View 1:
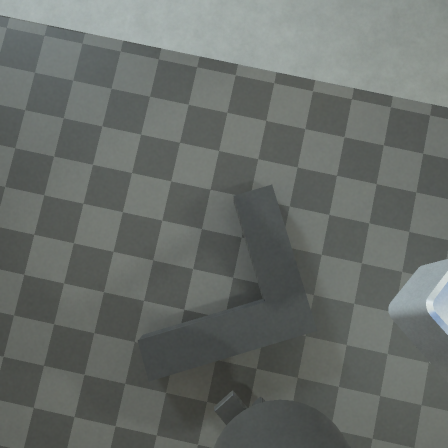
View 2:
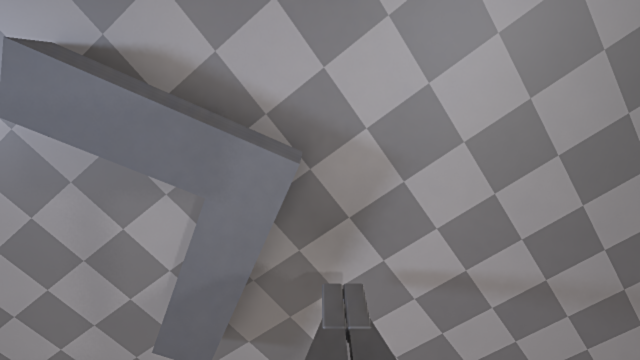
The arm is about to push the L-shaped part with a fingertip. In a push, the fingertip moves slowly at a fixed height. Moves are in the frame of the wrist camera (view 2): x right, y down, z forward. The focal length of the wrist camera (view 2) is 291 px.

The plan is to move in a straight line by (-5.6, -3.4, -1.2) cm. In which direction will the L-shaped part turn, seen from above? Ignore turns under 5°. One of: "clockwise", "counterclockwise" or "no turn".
no turn

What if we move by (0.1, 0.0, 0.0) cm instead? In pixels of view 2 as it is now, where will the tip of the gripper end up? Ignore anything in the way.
(343, 290)

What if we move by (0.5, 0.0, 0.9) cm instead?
(350, 283)

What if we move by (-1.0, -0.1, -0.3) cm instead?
(320, 291)

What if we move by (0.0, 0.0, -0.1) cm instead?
(342, 291)

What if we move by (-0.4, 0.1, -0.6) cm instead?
(333, 298)
